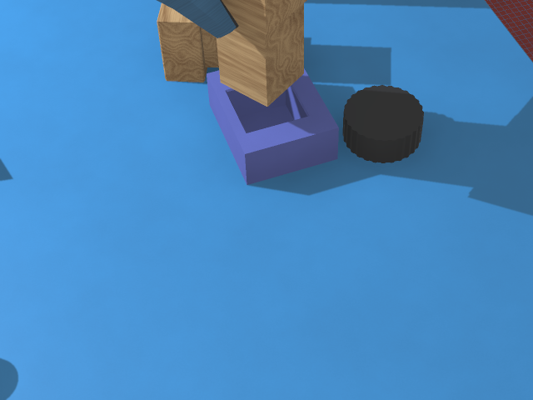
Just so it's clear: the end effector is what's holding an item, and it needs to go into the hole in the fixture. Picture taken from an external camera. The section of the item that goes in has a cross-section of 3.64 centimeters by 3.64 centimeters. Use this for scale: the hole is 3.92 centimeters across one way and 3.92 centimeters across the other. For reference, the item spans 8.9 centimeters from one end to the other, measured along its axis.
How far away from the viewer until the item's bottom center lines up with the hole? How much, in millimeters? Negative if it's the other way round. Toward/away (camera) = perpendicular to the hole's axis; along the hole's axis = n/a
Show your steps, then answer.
Bottom at (262, 78), hole at (266, 102)
Gap along the axis ≈ 17.3 mm
Pushed straight in, it lands at (263, 98)
Its miss has a component of 4.2 px away from the viewer
Scale that way ≈ 1.11 px/mm
Offset = 4.2 / 1.11 = 3.8 mm
=> -3.8

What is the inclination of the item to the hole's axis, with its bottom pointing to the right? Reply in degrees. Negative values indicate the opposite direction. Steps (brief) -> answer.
Bottom at (262, 78)
50 mm back along its center line: (259, 12)
If it were straight, that would be at (259, 12)
The difference has a component of 0.0 px to the left
At about 1.75 px/mm, that's 0.0 / 1.75 = 0.0 mm
Its back end leans asin(0.0 / 50) = 0° that way
=> 0

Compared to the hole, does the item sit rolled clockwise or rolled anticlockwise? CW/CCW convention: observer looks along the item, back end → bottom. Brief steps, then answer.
Across its bottom, its midline runs from (239, 66) to (286, 90)
Matched to the hole, that would run from (252, 59) to (272, 97)
So it's rolled about 32° anticlockwise
=> anticlockwise

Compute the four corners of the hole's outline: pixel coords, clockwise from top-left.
(226, 90), (285, 75), (307, 115), (247, 132)

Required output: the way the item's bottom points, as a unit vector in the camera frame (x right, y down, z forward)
[0.03, 0.65, 0.76]
